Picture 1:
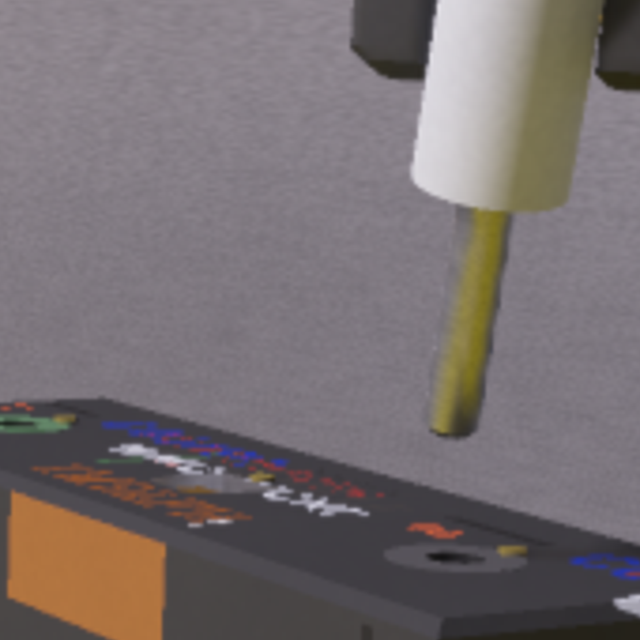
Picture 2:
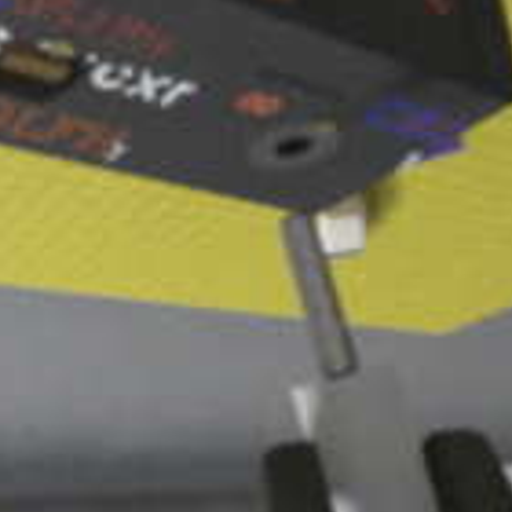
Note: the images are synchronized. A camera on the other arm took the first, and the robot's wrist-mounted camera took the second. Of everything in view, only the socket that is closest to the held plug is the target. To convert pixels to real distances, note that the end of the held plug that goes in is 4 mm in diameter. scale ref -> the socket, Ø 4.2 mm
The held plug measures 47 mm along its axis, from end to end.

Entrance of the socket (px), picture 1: (455, 558)
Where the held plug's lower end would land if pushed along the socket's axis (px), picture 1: (443, 554)
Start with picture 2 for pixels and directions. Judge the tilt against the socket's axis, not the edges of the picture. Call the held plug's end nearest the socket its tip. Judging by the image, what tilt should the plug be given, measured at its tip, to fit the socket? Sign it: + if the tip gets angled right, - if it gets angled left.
7.4°
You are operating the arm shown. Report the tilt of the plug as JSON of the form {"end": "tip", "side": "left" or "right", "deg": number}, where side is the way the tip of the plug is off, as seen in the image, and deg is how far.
{"end": "tip", "side": "left", "deg": 7.4}
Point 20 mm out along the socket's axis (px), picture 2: (320, 316)
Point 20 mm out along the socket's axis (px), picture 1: (470, 270)
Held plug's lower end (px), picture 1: (449, 431)
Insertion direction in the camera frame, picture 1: [-0.04, 0.99, 0.15]
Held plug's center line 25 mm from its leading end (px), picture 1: (506, 84)
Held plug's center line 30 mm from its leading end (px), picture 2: (375, 487)
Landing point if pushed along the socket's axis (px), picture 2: (283, 143)
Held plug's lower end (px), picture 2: (294, 215)
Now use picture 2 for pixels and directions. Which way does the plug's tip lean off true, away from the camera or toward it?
Toward
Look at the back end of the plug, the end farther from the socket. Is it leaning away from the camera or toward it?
Away
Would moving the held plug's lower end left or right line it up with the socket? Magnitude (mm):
Right, 1.0 mm
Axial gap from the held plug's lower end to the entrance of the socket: 8.7 mm
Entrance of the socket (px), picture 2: (293, 146)
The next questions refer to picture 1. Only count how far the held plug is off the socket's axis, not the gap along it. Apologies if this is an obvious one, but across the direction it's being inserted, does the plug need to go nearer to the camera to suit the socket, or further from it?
nearer
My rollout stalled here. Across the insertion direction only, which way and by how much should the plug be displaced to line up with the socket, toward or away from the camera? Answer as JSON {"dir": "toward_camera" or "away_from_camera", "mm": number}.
{"dir": "toward_camera", "mm": 1.3}
